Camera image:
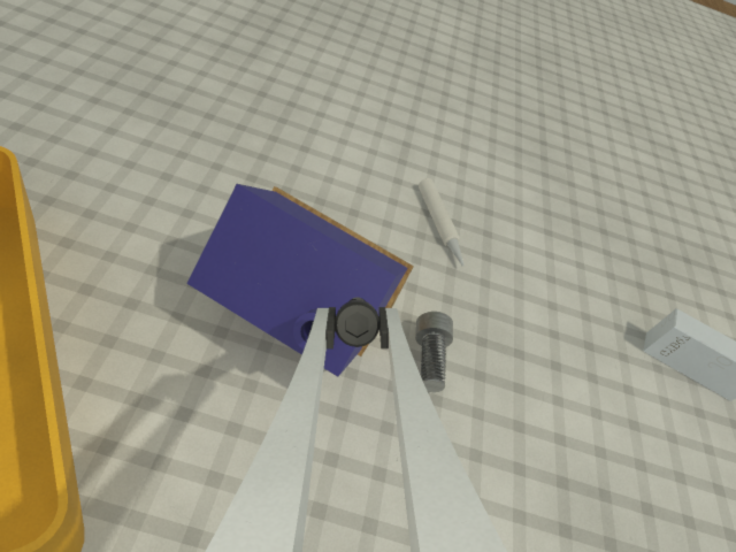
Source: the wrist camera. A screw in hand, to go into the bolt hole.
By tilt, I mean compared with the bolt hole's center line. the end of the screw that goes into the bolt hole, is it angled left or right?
left
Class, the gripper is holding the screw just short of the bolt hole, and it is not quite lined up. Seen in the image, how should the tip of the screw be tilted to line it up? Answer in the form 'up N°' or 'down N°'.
up 2°
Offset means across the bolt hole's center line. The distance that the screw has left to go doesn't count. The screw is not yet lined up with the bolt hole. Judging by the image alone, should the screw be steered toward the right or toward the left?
Toward the left
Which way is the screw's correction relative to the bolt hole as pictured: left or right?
Left
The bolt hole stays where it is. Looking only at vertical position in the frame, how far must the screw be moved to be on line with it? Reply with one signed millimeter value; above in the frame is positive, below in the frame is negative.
-12.0 mm
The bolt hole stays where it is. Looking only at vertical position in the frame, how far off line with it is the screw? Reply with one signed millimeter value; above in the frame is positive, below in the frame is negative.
+12.0 mm
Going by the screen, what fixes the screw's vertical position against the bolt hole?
Bring it lower
